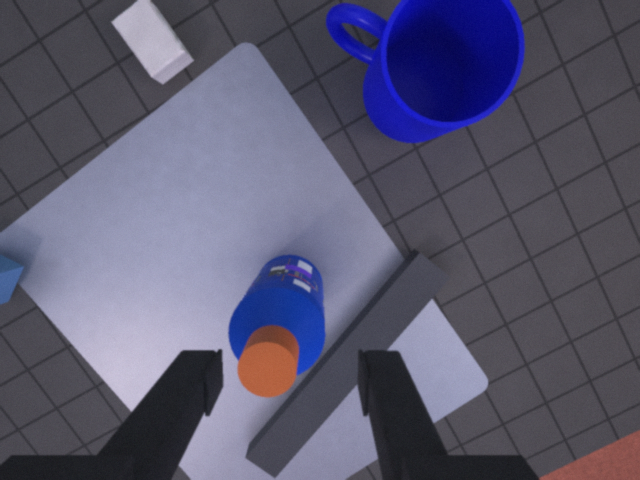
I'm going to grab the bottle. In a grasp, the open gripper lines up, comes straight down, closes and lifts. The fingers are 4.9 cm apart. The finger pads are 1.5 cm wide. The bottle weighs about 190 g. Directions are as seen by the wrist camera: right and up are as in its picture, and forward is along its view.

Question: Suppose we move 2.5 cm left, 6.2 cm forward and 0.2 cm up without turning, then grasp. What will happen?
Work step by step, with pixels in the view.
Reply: Open fingertips: [207, 323] and [298, 323]
Their height above the table: 10.9 cm
Way in: a finger hits the bottle at [298, 338].
Answer: A finger hits the bottle on the way in.

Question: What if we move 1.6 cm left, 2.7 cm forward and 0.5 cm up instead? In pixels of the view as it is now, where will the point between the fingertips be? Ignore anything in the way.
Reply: [258, 334]

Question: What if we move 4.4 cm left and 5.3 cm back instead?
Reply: [69, 453]

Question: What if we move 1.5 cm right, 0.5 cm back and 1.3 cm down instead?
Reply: [333, 408]
